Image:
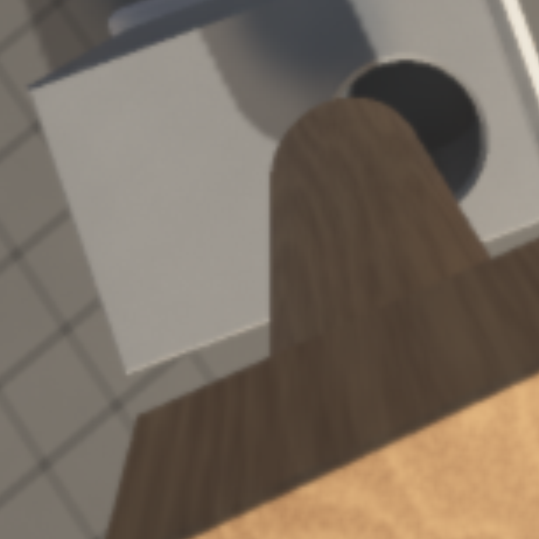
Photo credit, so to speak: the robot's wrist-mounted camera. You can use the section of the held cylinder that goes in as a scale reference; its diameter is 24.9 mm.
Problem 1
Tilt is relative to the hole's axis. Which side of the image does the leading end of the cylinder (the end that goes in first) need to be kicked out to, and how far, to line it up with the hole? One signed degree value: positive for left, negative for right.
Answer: -9.8°

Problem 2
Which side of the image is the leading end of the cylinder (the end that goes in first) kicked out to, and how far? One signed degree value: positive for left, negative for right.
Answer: 9.8°

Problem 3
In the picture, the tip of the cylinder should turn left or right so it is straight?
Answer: right

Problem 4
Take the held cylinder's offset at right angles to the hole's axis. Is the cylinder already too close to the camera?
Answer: No

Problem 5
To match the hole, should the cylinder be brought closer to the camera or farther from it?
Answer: Closer

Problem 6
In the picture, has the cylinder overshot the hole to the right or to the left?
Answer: It has overshot to the left.

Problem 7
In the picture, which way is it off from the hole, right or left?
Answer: left

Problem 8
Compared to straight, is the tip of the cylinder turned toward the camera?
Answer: No

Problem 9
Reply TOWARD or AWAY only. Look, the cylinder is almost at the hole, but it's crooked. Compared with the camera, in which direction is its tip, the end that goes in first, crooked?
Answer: AWAY

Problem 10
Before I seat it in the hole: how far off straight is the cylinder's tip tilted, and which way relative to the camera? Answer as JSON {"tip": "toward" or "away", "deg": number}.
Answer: {"tip": "away", "deg": 8.3}
